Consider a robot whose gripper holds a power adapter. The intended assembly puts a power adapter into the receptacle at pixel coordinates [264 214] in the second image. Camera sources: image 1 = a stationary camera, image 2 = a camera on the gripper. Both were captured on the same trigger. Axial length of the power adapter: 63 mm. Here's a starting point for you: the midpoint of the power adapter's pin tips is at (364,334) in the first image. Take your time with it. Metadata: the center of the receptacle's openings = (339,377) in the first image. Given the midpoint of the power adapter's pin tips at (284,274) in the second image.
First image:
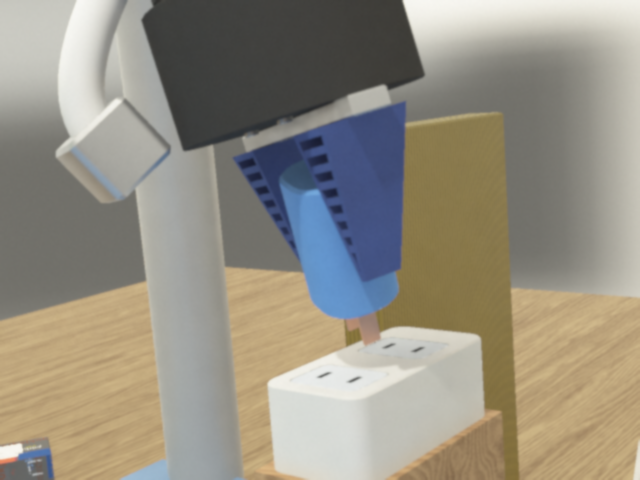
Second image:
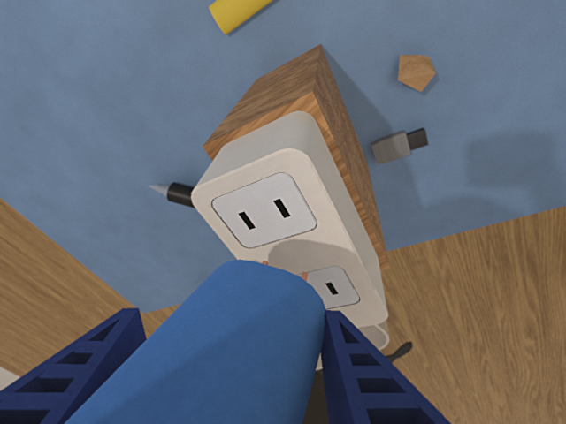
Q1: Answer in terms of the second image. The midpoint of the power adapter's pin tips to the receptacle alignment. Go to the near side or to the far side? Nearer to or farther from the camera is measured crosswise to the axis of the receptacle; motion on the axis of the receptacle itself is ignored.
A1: near side
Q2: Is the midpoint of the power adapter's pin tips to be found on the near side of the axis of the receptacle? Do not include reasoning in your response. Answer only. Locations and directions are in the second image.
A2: no
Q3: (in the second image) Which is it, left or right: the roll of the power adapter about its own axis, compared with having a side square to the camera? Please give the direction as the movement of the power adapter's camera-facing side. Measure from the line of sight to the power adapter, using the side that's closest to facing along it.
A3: left
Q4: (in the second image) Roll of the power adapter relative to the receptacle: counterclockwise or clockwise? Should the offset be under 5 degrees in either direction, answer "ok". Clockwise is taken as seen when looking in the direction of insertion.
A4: clockwise
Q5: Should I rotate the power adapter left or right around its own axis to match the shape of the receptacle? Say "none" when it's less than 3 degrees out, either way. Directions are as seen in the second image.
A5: left
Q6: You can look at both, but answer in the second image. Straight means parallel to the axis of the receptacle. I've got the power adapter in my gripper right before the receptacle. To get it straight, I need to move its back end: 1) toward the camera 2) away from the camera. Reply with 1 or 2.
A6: 2
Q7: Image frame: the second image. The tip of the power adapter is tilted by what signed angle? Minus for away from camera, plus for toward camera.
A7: -13°
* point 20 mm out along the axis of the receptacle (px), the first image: (334,319)
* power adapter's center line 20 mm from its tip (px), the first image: (352,285)
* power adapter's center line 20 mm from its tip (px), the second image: (260,318)
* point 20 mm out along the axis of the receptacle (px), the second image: (250,262)
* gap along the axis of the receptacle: 11 mm
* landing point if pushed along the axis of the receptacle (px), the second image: (288,250)
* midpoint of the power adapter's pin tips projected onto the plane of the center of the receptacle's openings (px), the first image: (366,364)
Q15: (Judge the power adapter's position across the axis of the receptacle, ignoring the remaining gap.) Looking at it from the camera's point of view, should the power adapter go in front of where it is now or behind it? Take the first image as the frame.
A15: front
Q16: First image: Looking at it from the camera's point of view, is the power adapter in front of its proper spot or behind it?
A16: behind
